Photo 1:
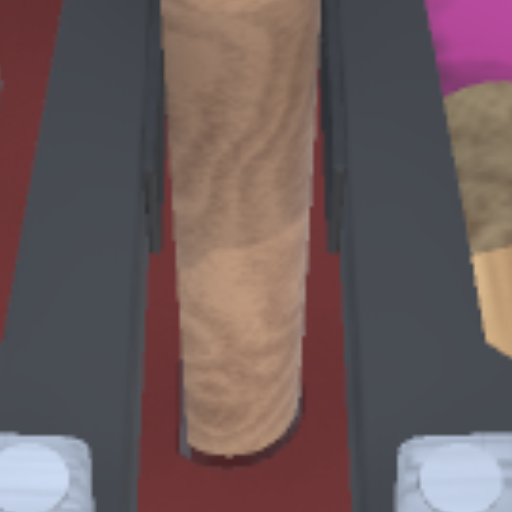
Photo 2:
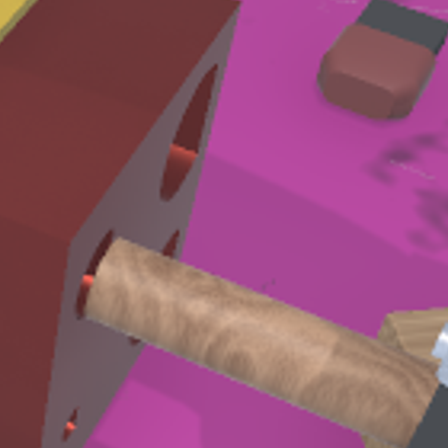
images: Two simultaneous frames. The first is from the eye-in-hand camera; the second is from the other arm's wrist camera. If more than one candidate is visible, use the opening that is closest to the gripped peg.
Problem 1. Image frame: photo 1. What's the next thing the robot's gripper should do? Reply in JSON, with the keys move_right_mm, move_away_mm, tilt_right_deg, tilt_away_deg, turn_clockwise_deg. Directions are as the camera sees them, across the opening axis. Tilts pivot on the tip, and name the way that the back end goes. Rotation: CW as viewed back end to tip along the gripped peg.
{"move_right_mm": -0.3, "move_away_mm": 0.2, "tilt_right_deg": 0, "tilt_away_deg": 0, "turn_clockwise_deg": 0}
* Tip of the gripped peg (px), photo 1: (229, 394)
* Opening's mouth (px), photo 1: (226, 399)
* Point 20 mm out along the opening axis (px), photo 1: (223, 303)
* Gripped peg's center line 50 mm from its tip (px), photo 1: (224, 101)
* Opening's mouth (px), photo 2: (96, 274)
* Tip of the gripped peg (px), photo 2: (104, 277)
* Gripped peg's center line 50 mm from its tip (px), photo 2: (389, 394)
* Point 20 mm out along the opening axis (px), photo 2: (205, 318)
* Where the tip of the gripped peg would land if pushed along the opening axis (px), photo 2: (96, 274)
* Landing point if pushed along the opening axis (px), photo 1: (229, 401)
